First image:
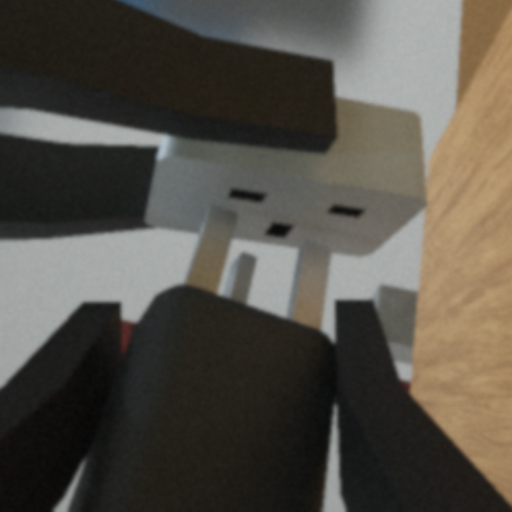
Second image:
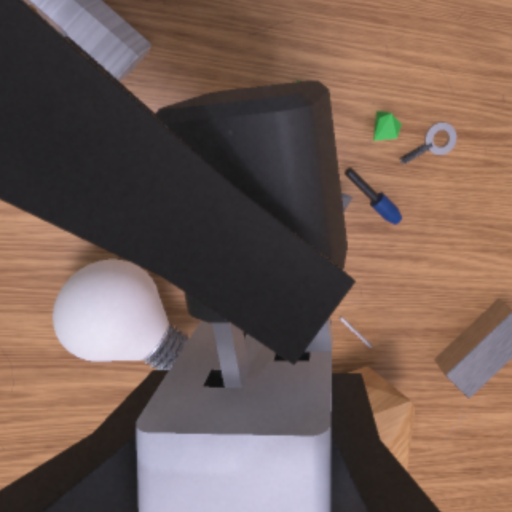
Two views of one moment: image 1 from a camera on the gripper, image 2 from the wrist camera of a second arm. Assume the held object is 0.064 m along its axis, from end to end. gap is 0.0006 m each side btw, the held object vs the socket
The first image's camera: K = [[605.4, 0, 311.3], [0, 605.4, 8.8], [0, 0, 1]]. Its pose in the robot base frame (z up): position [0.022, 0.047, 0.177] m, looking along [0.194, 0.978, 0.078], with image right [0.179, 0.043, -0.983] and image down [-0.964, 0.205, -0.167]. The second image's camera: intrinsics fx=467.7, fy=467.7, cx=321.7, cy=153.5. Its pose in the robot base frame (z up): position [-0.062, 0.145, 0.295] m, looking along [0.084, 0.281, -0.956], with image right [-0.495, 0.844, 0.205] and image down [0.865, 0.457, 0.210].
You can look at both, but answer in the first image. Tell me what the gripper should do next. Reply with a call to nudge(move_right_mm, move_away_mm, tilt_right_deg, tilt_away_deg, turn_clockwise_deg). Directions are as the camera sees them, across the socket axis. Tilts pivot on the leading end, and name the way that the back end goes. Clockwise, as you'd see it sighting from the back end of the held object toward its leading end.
nudge(6.5, -5.6, 7, 9, -7)

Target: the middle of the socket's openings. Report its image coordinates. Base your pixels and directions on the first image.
(286, 219)

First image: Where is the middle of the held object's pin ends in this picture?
(255, 246)

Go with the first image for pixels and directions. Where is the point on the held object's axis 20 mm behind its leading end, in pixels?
(233, 339)

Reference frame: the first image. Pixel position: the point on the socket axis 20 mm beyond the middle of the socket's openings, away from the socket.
(279, 315)

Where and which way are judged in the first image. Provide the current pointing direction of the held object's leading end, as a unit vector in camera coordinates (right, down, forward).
[0.15, -0.64, 0.75]

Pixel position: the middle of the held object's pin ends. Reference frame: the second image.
(287, 348)

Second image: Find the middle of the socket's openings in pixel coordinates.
(263, 355)

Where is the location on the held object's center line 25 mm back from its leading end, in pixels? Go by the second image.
(273, 257)

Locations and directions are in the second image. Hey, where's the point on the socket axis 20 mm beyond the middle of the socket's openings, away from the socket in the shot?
(263, 281)

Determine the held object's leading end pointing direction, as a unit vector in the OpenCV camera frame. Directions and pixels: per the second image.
[0.12, 0.97, 0.22]

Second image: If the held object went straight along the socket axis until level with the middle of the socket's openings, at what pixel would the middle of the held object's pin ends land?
(287, 366)

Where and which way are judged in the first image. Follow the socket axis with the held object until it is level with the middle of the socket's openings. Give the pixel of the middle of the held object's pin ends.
(257, 225)
